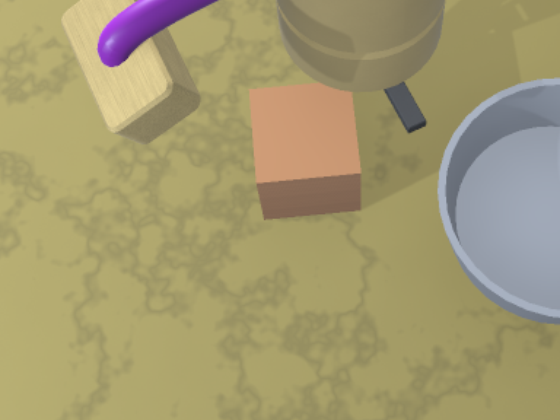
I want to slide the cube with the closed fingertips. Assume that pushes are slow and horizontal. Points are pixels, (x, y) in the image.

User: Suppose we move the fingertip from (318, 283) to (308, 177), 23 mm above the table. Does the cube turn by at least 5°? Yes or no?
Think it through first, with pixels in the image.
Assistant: In the image, it goes mostly up.
The center of mass is at (306, 151).
The push's line passes through the center of mass.
Pushing up, through the center of mass, slides it with almost no turn.
Answer: No
